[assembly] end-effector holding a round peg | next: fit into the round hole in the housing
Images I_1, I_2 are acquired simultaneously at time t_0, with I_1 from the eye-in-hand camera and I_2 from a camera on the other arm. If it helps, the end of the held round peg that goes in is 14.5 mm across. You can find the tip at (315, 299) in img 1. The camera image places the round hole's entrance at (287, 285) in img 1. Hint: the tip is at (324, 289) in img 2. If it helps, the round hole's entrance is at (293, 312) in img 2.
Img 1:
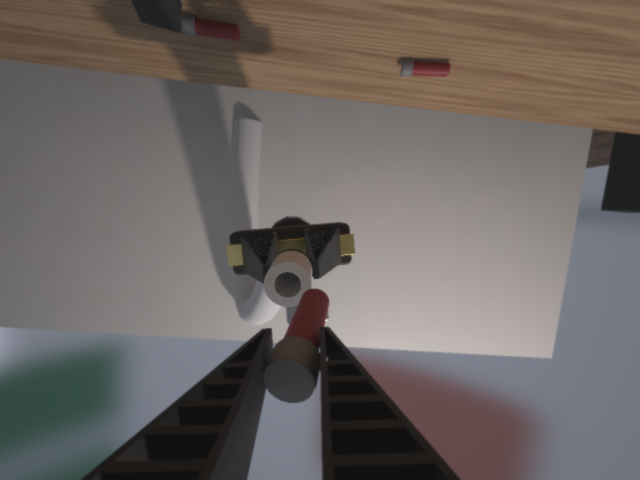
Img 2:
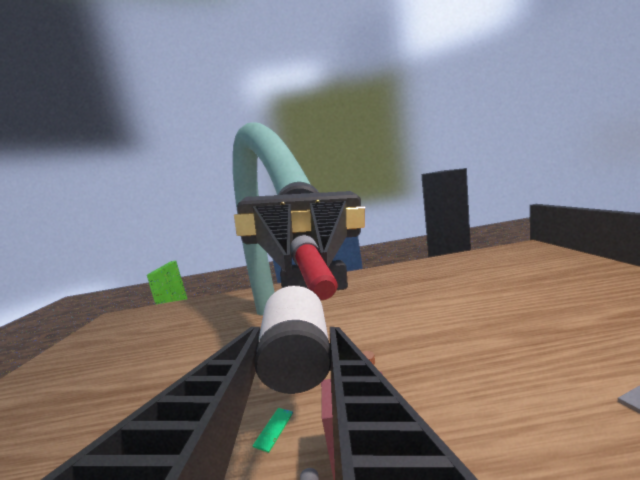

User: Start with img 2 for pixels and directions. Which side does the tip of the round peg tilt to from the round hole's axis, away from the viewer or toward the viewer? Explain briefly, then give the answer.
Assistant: Tip at (324, 289)
50 mm back along its center line: (304, 250)
If it were straight, that would be at (316, 254)
The difference has a component of 6.2 px toward the viewer
At about 1.43 px/mm, that's 6.2 / 1.43 = 4.3 mm
Its back end leans asin(4.3 / 50) = 5° that way, so its tip points away from the viewer
Answer: Away

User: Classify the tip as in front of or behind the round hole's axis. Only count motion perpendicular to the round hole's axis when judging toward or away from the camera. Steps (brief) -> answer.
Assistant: Tip at (324, 289), round hole at (293, 312)
Gap along the axis ≈ 11.6 mm
Pushed straight in, it lands at (327, 302)
Its miss has a component of 6.2 px toward the viewer
Scale that way ≈ 1.97 px/mm
Offset = 6.2 / 1.97 = 3.1 mm
Answer: In front

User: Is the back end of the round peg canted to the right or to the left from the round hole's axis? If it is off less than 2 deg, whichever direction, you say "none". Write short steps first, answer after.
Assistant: Tip at (324, 289)
50 mm back along its center line: (304, 250)
If it were straight, that would be at (316, 254)
The difference has a component of 11.7 px to the left
At about 1.52 px/mm, that's 11.7 / 1.52 = 7.7 mm
Its back end leans asin(7.7 / 50) = 9° that way, so its tip points to the right
Answer: Left
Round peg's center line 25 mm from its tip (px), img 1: (306, 328)
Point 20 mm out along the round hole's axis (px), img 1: (283, 300)
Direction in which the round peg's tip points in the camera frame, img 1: [0.15, -0.28, 0.95]
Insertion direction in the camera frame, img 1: [-0.01, -0.20, 0.98]
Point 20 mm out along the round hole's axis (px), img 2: (293, 291)
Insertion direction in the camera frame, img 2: [0.09, 0.29, -0.95]
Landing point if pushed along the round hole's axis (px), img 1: (315, 290)
